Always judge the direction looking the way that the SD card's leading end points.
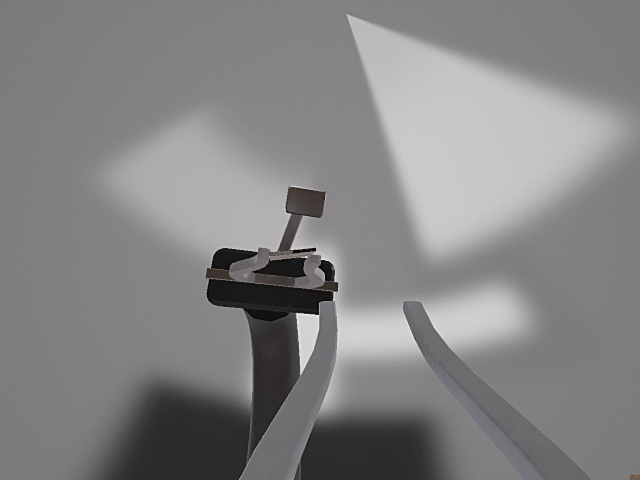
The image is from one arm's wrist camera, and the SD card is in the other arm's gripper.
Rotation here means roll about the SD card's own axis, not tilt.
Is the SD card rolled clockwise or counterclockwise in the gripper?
Clockwise
